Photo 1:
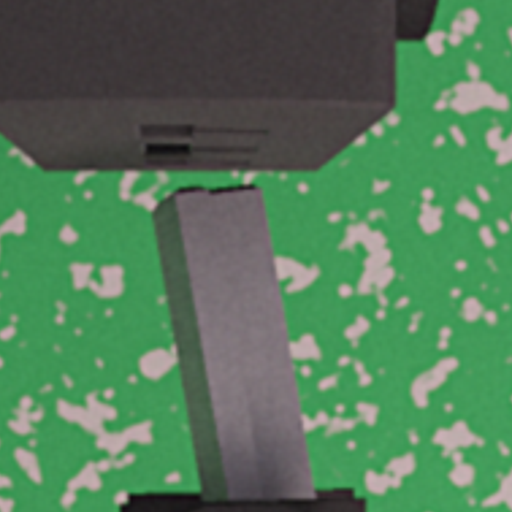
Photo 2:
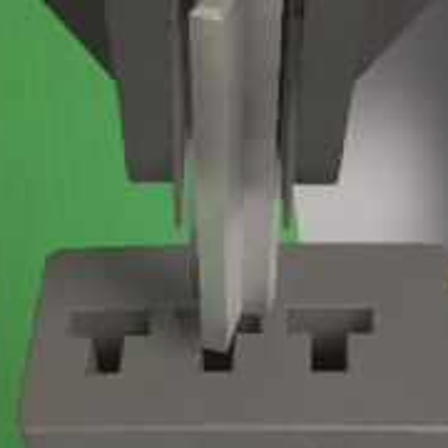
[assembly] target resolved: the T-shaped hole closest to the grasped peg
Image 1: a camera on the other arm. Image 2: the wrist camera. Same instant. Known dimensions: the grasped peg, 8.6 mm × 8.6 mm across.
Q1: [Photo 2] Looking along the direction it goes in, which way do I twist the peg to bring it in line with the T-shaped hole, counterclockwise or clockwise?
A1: Twist it 15° counterclockwise.
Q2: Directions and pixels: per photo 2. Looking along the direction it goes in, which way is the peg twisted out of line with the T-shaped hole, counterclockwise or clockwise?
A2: It's twisted 15° clockwise out of line.
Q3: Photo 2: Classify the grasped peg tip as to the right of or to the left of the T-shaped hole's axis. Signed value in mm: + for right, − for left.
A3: 1.2
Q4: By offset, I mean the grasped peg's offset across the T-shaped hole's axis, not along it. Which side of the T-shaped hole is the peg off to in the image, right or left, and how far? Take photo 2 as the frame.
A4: Right, 1.2 mm
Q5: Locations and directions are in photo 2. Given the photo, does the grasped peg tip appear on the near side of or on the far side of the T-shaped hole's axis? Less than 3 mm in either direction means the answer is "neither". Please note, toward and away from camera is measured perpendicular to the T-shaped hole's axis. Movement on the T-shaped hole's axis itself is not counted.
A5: neither
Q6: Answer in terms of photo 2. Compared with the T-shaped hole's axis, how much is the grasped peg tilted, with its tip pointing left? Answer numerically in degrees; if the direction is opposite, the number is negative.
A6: 3
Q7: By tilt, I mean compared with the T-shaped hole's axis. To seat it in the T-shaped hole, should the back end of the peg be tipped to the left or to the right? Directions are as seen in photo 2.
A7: left
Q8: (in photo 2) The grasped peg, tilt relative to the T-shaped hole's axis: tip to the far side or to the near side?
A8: far side
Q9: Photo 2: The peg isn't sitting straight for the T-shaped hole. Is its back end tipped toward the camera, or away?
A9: Toward
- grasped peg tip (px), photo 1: (208, 189)
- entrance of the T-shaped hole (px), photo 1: (199, 149)
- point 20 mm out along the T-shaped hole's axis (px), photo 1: (199, 377)
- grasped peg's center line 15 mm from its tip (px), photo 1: (239, 360)
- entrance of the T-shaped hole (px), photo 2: (216, 337)
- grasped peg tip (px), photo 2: (225, 321)
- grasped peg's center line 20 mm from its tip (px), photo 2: (225, 209)
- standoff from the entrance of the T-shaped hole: 3.6 mm
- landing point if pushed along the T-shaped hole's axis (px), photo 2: (227, 343)
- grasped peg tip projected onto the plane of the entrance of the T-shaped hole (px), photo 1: (208, 148)
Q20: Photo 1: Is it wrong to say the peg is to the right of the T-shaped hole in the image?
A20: No
